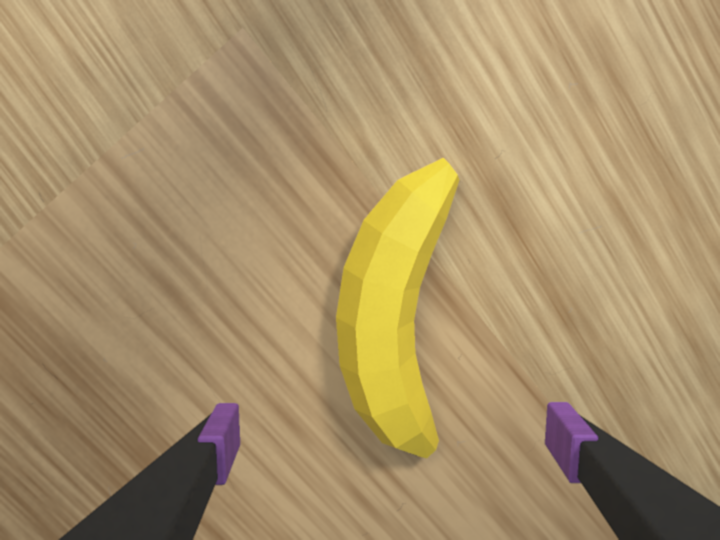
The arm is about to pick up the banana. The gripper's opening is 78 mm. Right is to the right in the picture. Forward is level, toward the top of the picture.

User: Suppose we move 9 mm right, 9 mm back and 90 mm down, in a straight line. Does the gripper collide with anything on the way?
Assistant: No.
